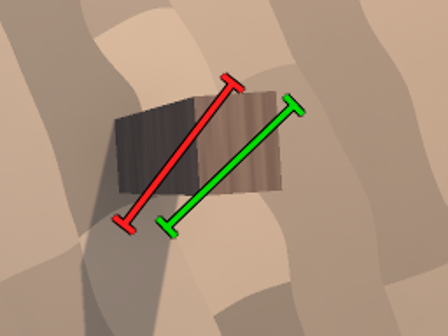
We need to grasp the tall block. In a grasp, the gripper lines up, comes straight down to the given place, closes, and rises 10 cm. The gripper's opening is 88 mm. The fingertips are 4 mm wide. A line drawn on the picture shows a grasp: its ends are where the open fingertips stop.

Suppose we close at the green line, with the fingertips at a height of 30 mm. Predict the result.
It slips out as the fingers close.
